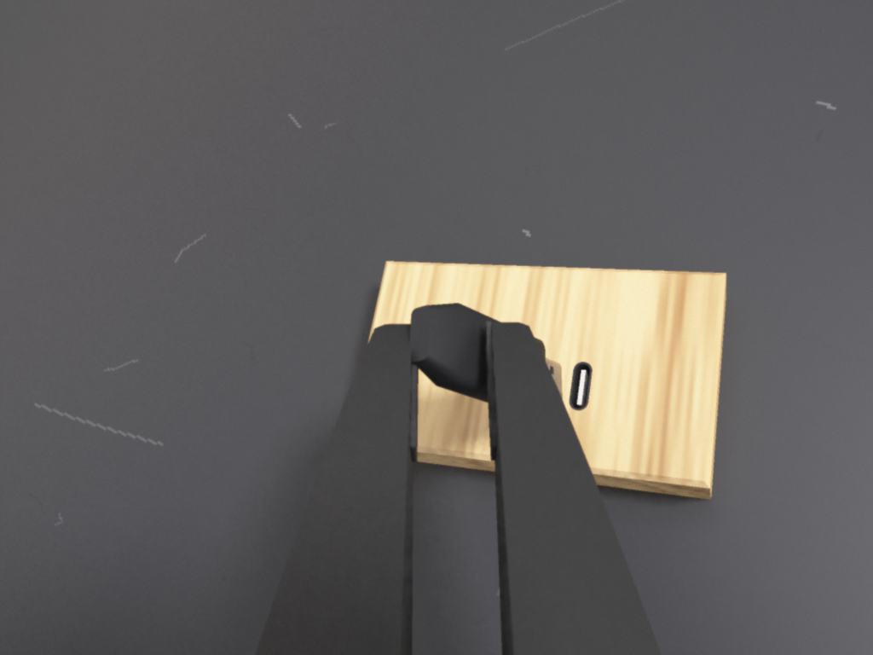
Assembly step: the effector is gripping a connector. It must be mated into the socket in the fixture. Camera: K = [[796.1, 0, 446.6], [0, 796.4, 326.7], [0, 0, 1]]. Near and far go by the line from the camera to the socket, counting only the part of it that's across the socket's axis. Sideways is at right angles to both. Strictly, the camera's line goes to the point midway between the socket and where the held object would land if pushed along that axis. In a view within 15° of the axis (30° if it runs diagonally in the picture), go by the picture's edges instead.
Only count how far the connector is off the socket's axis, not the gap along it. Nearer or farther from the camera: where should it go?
farther
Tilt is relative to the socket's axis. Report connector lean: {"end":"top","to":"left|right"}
{"end":"top","to":"left"}
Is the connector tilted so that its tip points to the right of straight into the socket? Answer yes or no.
yes
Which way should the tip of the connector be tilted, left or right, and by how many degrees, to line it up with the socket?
Left, 20 degrees
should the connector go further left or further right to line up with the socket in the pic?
further right
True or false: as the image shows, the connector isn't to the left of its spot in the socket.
False
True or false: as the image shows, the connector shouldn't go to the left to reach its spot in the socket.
True
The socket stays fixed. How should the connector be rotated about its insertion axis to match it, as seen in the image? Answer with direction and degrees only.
clockwise 9 degrees
